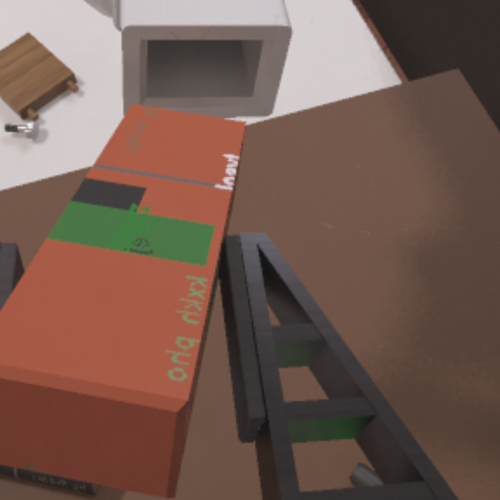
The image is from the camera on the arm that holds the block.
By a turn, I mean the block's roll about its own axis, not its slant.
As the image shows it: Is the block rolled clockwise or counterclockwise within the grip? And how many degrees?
clockwise, 3.9°
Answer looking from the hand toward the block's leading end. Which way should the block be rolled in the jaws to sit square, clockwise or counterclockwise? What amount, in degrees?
counterclockwise, 3.9°
